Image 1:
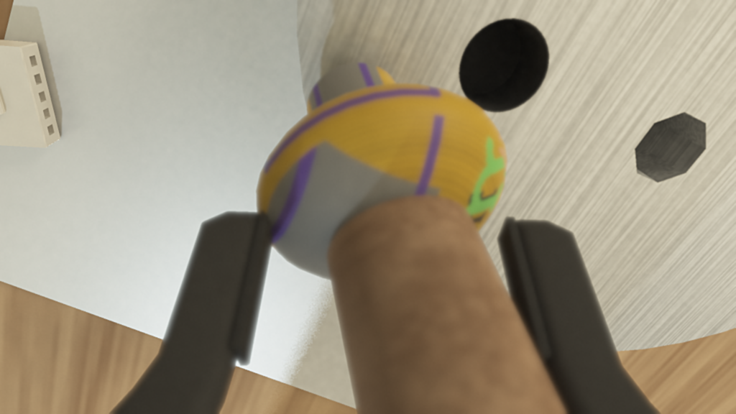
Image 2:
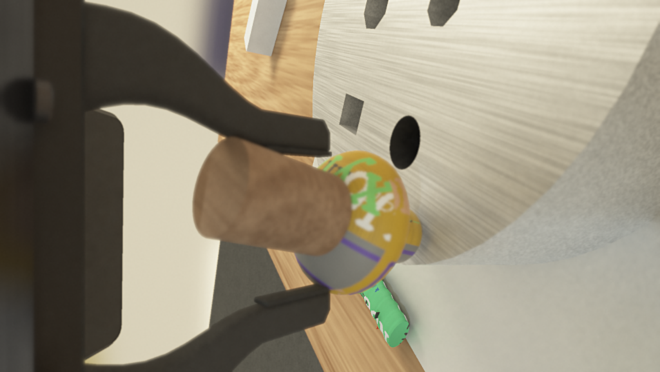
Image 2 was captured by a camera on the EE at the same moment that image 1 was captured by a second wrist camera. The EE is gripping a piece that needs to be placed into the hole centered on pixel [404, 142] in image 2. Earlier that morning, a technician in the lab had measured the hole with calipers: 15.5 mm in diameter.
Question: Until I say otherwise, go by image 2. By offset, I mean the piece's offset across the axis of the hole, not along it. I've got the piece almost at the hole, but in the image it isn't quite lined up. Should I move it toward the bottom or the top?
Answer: top

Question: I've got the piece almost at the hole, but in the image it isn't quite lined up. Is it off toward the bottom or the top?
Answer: bottom

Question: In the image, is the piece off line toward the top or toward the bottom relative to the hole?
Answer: Toward the bottom

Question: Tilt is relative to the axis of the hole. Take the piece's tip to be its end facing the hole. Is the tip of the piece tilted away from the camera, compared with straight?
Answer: Yes

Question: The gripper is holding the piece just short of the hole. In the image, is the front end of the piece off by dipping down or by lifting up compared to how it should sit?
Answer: down

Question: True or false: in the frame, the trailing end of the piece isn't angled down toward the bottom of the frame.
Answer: True

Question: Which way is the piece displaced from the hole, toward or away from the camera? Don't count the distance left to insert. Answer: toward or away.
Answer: toward

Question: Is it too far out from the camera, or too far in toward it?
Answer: Too far in toward the camera, 7 mm.

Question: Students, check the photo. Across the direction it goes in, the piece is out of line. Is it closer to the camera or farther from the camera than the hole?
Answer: Closer
